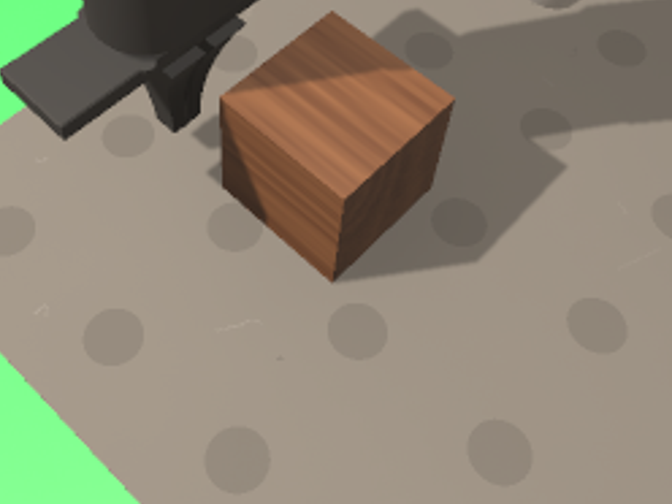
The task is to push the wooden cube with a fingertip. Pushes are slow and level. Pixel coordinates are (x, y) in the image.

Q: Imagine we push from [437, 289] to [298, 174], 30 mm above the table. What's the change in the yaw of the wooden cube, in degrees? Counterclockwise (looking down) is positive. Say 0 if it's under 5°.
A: -27
